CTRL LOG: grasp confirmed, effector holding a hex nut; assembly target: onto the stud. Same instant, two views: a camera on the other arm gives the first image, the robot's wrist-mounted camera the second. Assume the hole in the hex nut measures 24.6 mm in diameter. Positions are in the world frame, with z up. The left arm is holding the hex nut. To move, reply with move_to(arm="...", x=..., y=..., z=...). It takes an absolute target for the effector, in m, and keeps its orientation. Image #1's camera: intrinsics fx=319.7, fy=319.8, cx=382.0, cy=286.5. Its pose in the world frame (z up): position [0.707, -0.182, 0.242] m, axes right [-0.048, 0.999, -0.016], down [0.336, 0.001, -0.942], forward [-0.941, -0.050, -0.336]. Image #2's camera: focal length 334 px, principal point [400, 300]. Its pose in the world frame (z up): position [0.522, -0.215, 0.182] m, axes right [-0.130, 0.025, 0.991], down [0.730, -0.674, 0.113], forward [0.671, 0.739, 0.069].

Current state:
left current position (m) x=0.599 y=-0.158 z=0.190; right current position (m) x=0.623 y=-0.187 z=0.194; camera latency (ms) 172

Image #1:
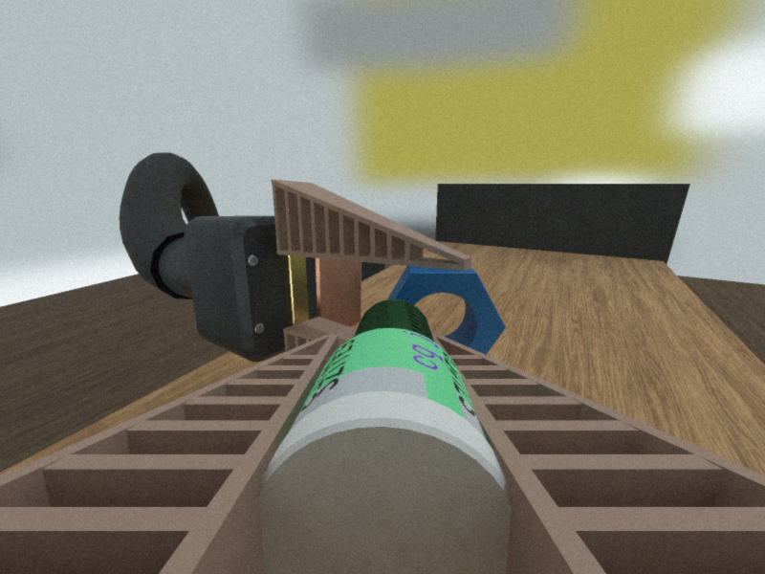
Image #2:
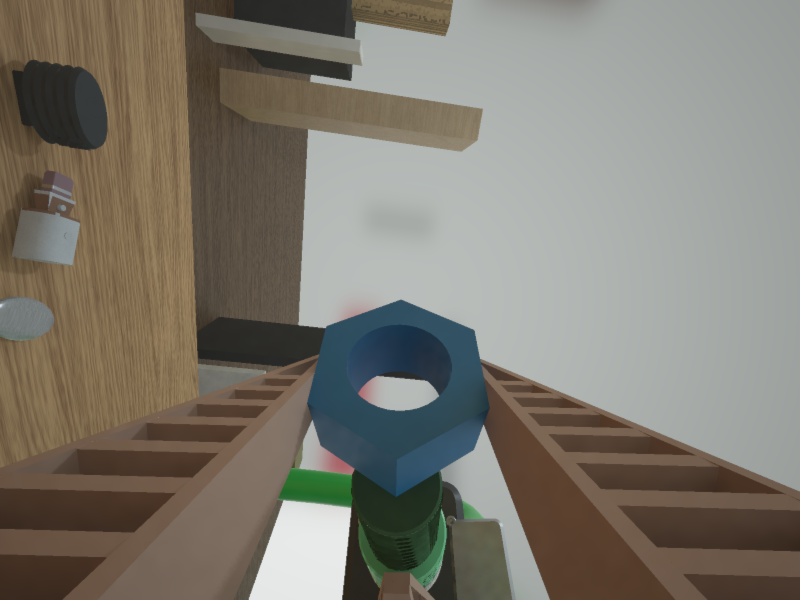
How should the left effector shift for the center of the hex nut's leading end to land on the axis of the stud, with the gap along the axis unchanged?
move_to(arm="left", x=0.599, y=-0.175, z=0.190)
